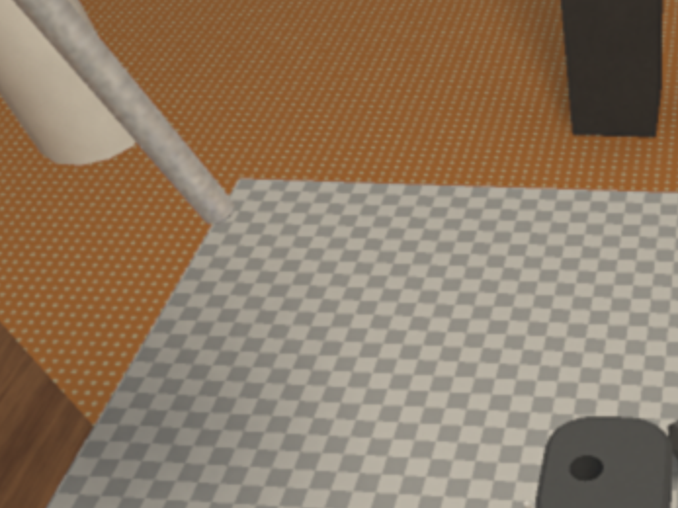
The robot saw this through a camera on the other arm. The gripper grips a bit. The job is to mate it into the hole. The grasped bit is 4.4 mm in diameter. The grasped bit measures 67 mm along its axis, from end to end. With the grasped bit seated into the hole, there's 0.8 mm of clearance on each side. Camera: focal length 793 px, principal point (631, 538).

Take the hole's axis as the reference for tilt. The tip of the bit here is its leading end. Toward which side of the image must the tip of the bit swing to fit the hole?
Left

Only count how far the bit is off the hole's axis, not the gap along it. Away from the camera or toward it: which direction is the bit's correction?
Toward the camera.

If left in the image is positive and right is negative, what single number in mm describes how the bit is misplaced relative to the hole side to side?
+41 mm
